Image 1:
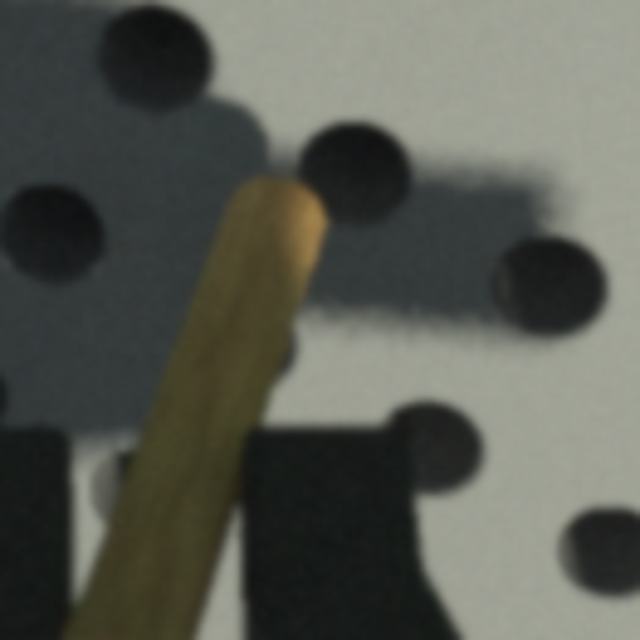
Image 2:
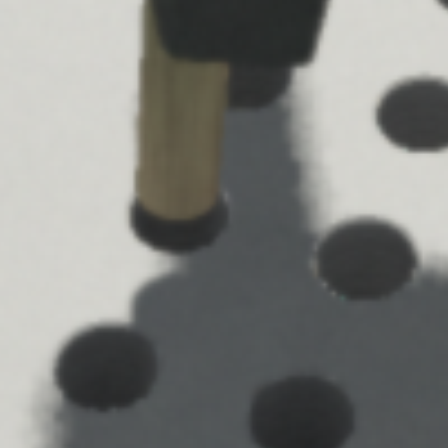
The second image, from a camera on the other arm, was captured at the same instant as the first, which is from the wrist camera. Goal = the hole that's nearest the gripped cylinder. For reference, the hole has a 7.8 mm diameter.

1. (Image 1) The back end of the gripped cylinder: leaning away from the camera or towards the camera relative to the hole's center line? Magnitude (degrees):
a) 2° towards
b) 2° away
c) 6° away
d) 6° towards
c
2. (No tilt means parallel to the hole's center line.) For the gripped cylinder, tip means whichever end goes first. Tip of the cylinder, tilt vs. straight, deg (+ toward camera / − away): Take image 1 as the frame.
6°
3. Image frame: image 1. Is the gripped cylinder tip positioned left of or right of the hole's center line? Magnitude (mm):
left, 4 mm
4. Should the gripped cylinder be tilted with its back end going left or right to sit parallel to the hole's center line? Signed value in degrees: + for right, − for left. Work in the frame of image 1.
+1
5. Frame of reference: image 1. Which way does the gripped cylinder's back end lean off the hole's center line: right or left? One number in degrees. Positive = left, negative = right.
+1
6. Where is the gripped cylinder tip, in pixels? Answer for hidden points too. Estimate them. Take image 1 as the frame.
[276, 214]
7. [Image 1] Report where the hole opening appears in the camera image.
[353, 175]
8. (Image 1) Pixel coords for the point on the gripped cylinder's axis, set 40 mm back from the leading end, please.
[143, 603]
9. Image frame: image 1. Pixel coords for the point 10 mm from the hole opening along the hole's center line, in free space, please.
[337, 238]
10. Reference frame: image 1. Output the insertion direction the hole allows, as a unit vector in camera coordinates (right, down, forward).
[0.17, -0.49, 0.86]
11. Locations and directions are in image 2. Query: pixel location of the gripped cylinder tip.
[176, 191]
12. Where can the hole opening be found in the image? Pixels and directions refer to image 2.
[178, 212]
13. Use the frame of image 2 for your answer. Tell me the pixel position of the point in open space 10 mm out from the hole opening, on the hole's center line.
[170, 128]
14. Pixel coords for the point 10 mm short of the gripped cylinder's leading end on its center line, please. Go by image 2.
[181, 106]
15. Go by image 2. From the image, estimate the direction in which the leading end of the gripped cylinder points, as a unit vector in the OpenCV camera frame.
[-0.08, 0.68, 0.73]
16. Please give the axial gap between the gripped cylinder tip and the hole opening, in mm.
8 mm
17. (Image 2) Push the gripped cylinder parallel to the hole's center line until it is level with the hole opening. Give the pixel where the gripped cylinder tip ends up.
[183, 254]
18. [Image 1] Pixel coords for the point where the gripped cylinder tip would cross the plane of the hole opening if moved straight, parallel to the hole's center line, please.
[290, 168]
